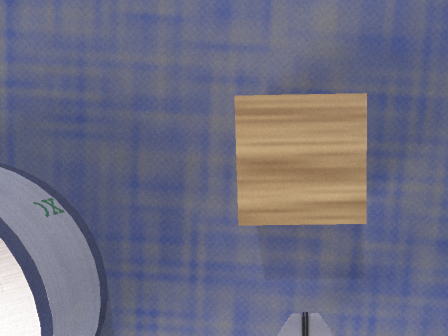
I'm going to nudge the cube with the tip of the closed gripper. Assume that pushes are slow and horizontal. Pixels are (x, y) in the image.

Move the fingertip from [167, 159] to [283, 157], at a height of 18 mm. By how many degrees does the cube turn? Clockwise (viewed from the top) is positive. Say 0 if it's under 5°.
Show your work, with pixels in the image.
In the image, it goes mostly right.
The center of mass is at [301, 157].
The push's line passes through the center of mass.
Pushing right, through the center of mass, slides it with almost no turn.
Answer: 0
